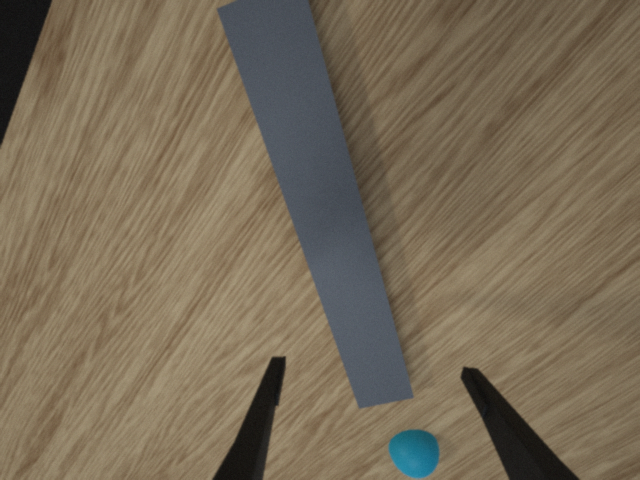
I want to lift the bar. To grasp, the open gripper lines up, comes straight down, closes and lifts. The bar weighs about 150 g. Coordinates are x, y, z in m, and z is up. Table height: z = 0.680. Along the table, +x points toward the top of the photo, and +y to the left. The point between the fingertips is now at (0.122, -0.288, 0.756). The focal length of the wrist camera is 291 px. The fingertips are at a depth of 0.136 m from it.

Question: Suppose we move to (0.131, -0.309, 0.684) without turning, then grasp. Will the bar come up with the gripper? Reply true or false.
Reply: false
